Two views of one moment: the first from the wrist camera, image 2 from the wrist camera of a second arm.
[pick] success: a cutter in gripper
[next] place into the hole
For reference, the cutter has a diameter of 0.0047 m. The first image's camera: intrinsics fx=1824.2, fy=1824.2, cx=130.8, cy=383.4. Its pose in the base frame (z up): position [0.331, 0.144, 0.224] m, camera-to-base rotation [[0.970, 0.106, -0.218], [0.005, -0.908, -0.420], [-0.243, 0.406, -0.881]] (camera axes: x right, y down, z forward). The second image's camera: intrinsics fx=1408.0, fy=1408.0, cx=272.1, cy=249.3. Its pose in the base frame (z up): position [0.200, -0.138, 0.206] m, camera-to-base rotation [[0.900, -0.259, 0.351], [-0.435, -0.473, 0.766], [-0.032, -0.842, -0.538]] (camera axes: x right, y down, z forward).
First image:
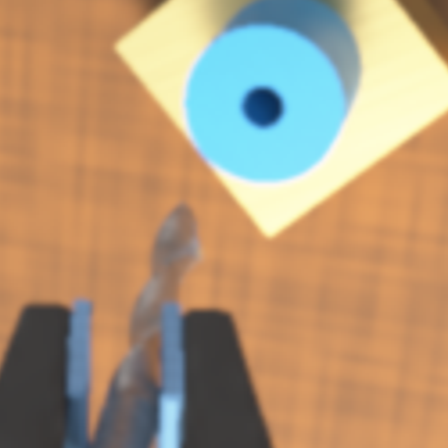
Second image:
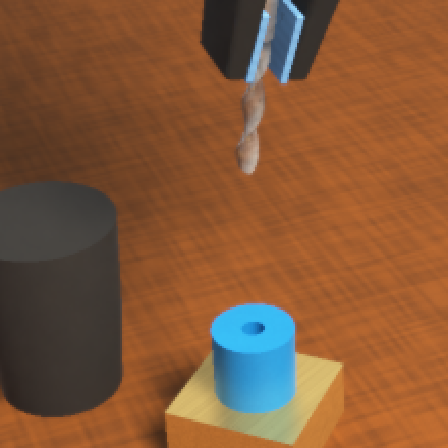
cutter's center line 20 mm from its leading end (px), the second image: (255, 83)
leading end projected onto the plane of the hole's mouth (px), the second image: (253, 328)
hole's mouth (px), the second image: (253, 328)
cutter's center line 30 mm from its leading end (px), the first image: (130, 413)
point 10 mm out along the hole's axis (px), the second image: (251, 289)
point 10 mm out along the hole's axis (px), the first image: (245, 132)
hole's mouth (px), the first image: (262, 107)
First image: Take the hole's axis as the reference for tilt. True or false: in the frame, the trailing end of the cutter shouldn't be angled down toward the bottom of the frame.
True
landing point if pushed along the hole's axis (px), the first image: (262, 107)
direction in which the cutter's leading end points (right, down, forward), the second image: [-0.11, 0.76, 0.63]
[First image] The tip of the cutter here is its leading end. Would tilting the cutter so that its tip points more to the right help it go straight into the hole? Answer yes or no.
yes
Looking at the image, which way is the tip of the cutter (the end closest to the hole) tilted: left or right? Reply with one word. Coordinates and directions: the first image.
left
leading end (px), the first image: (185, 224)
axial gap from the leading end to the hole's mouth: 39.4 mm
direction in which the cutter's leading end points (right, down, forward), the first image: [0.17, -0.56, 0.81]
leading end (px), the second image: (245, 167)
